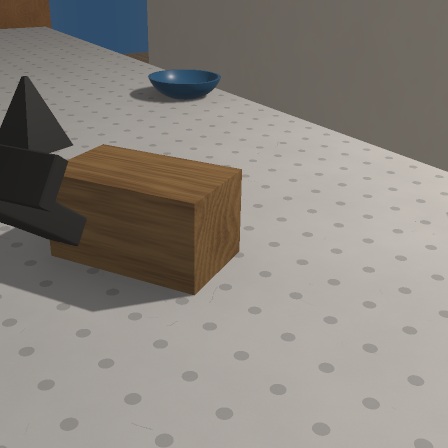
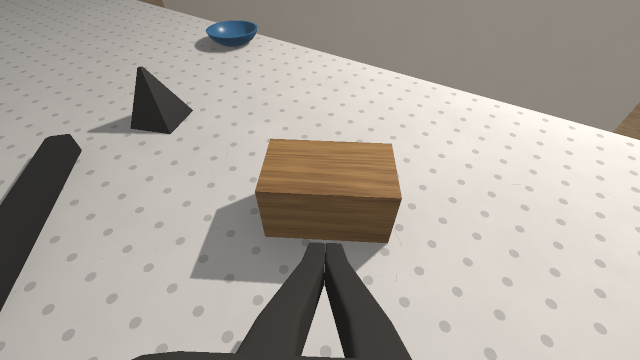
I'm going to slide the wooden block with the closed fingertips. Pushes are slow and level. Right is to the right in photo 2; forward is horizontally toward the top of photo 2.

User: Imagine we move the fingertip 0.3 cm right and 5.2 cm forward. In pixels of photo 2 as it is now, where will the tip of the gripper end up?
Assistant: (328, 187)

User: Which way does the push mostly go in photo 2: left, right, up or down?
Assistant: up

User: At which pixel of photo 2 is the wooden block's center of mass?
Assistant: (328, 190)

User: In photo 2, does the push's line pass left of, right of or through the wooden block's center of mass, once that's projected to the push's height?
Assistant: Through it

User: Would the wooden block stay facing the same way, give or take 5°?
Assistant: Yes.

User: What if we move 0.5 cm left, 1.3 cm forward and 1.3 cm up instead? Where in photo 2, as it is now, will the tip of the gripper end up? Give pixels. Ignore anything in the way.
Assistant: (315, 222)

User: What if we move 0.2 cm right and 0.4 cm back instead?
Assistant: (329, 261)

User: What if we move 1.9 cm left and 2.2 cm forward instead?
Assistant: (294, 222)

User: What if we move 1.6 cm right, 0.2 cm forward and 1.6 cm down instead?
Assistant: (351, 265)

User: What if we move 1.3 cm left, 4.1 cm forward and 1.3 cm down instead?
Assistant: (305, 211)

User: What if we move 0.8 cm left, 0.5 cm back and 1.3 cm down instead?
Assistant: (310, 273)

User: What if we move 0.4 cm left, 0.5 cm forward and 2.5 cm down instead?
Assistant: (317, 268)
